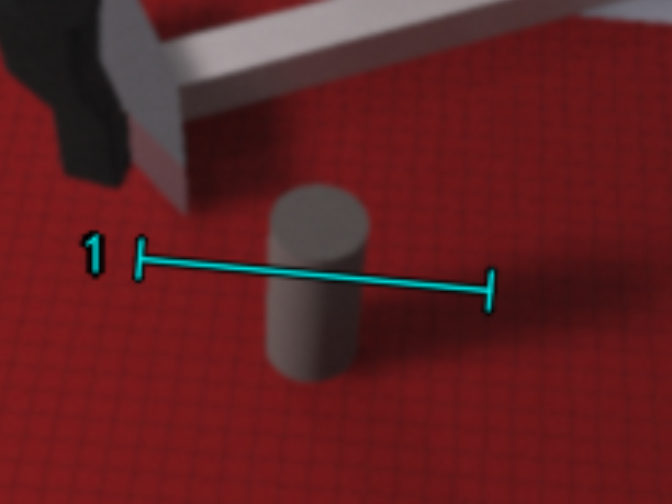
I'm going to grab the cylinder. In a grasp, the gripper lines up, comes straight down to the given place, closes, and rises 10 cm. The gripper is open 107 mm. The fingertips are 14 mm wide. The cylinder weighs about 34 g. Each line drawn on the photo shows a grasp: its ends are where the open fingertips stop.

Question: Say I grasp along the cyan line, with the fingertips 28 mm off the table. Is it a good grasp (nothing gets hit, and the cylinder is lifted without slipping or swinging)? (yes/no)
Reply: yes
